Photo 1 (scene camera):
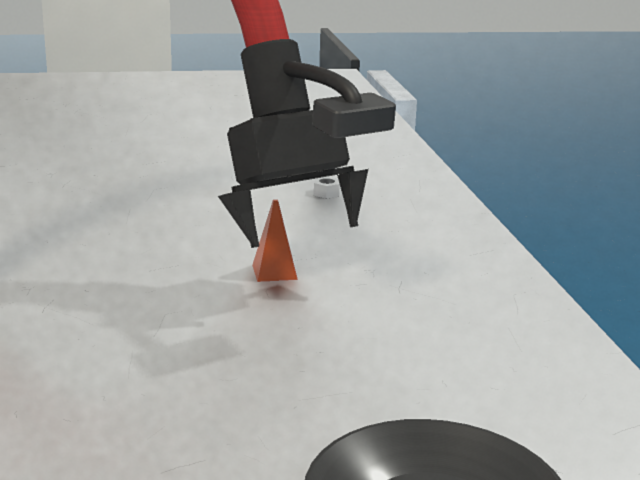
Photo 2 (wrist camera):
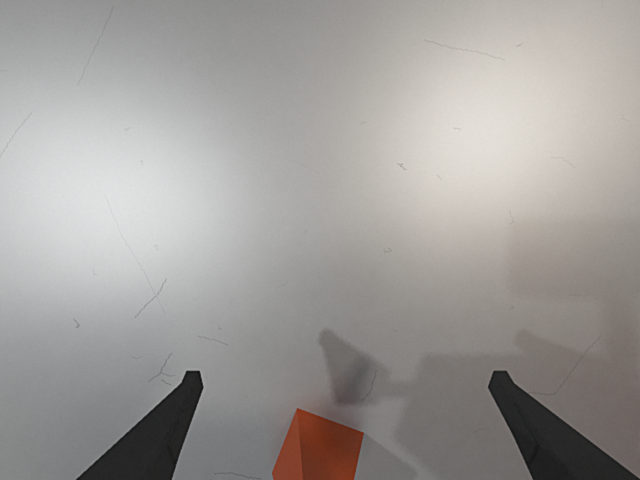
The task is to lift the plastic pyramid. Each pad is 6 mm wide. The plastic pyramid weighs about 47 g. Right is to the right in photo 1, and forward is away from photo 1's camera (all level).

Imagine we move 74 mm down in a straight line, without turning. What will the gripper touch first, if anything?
The table
